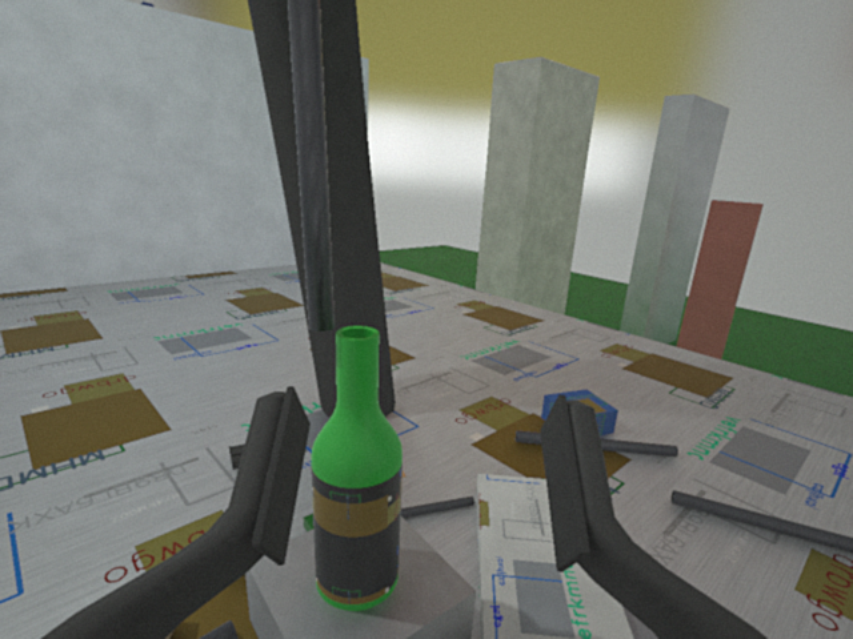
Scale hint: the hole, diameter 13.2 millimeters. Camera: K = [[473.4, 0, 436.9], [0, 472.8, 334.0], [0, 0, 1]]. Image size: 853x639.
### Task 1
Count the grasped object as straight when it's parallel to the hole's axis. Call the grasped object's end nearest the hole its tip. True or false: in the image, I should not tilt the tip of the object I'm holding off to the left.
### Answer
False
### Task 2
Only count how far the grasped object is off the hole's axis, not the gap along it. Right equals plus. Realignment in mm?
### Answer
14.4 mm
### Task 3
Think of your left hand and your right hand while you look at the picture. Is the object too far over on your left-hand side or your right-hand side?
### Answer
It's too far over on the left-hand side.
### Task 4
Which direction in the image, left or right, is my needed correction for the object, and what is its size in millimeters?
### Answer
Right, 14.4 mm
